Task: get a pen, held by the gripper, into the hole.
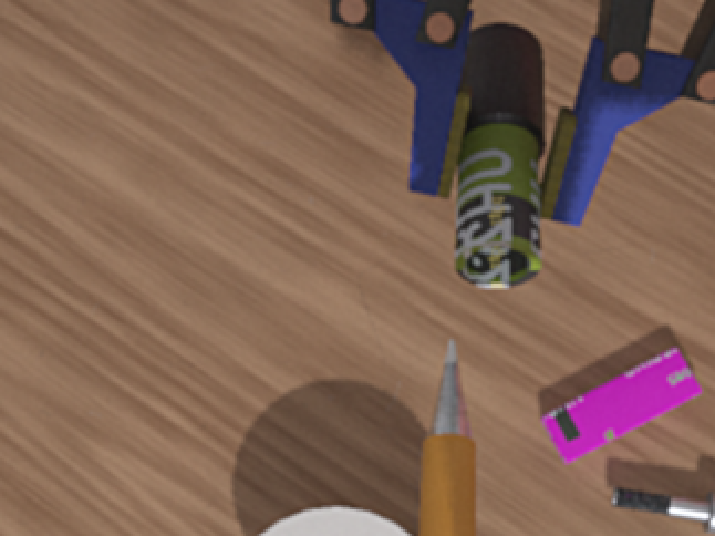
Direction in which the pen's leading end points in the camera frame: [0.03, -0.86, 0.50]
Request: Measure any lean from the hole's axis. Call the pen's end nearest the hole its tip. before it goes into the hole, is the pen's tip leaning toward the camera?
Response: no
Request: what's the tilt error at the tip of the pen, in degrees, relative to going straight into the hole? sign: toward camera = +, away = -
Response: -5°
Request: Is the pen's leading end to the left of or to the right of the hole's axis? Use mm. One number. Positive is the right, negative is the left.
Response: -7.3
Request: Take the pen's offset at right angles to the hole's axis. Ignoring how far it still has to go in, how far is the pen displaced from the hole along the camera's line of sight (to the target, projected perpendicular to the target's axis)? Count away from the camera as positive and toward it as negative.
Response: -23.9 mm
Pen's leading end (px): [451, 341]
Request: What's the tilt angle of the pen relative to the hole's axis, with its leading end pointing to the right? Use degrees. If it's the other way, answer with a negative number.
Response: 0
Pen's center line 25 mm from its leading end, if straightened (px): [446, 506]
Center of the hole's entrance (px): [497, 265]
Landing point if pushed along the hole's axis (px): [456, 184]
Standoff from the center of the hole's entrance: 28.4 mm
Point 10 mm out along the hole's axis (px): [497, 312]
